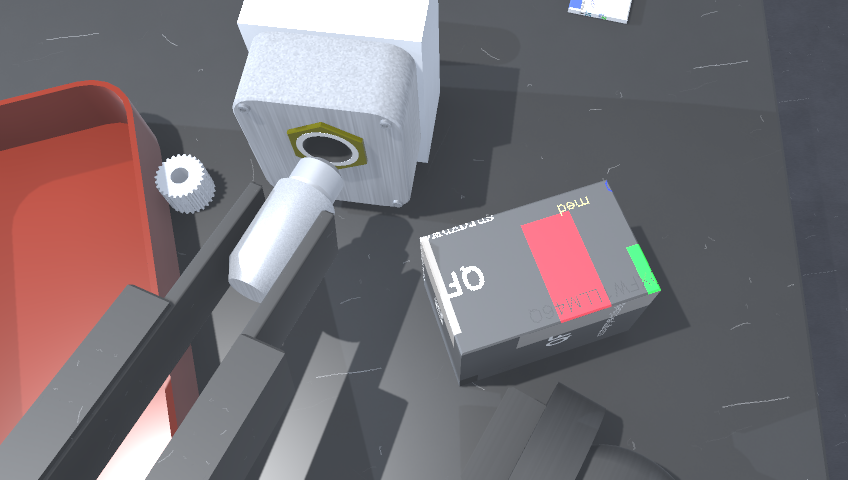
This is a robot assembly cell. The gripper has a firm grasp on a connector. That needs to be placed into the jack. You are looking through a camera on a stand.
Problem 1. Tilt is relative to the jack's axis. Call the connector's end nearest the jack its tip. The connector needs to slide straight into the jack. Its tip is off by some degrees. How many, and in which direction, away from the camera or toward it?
2.0 degrees, away from the camera.

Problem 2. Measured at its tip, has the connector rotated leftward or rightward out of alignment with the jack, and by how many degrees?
Rightward, 16.1°

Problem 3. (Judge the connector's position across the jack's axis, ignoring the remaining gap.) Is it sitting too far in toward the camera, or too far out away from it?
Too far out away from it
